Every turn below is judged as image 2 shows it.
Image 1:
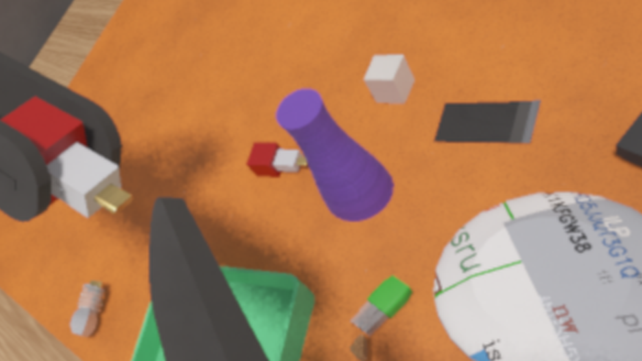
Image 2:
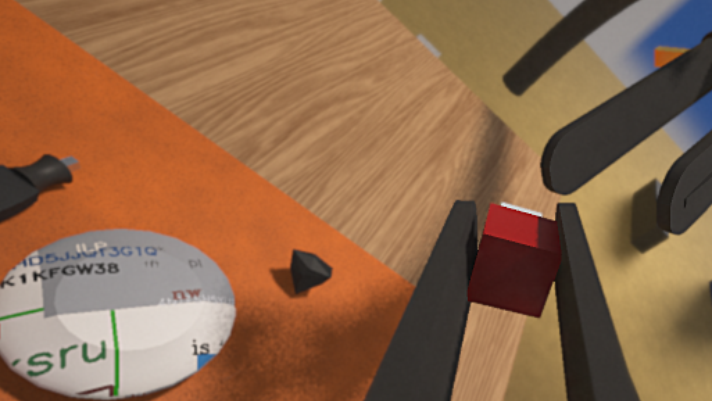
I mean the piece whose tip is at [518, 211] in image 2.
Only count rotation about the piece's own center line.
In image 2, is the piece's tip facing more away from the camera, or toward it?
Away
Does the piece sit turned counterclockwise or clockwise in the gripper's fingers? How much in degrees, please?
Clockwise, 15°
